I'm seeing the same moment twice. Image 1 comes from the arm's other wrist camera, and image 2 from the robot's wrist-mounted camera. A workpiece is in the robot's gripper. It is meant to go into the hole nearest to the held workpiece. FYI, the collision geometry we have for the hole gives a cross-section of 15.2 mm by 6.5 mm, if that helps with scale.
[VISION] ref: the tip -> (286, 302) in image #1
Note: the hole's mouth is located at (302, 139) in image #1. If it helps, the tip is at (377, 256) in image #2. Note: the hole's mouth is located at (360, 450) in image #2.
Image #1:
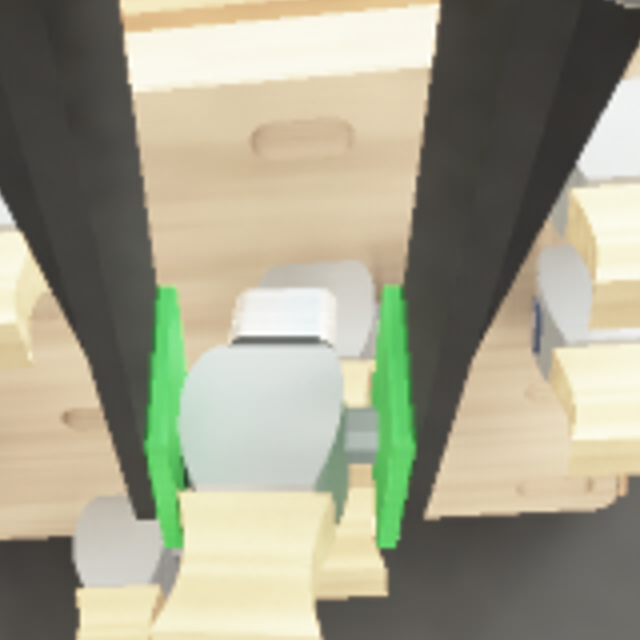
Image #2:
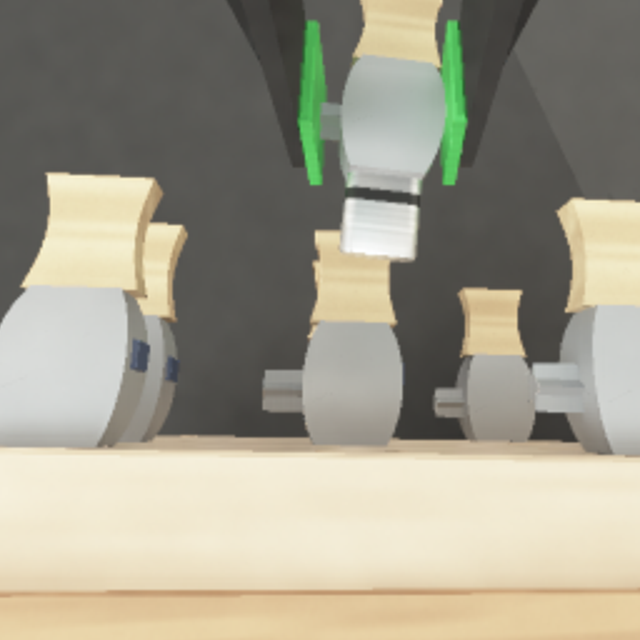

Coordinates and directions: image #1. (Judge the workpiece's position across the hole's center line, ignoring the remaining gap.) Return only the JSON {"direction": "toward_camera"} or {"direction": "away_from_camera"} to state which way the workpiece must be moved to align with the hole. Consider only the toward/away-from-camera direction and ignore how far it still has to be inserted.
{"direction": "toward_camera"}

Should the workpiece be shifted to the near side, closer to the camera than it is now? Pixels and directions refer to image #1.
Yes

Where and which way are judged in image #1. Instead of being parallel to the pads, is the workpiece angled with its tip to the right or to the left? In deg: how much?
5° right

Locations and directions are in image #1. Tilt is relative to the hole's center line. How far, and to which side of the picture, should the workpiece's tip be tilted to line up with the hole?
4° to the left

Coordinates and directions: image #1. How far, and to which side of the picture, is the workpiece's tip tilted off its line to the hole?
4° to the right
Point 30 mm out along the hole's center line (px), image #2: (365, 250)
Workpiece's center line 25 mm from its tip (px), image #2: (390, 122)
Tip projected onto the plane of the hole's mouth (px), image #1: (289, 165)
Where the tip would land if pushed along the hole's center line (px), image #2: (373, 449)
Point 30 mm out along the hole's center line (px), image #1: (301, 276)
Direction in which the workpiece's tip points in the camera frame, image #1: [0.09, -0.74, 0.67]

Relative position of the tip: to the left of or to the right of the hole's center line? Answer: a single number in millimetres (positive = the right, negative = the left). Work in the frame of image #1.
-2
